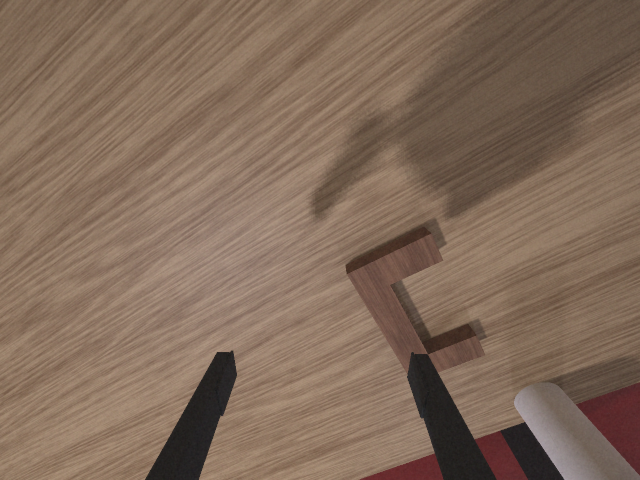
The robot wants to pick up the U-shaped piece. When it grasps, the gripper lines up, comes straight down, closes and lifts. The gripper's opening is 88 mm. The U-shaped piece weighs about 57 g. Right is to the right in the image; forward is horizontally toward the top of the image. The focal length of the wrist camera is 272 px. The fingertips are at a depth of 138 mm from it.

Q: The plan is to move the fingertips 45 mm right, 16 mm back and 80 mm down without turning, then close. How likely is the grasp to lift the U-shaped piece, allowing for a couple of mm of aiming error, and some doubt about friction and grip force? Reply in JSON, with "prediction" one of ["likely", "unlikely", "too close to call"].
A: {"prediction": "unlikely"}

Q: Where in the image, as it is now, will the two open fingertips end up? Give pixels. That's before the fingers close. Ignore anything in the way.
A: (323, 298) and (434, 299)

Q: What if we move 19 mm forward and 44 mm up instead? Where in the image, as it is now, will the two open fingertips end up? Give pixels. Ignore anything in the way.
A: (189, 424) and (454, 427)

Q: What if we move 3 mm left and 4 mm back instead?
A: (229, 368) and (401, 370)

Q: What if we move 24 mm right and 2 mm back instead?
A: (281, 366) and (455, 368)

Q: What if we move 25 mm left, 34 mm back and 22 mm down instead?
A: (213, 374) and (352, 376)
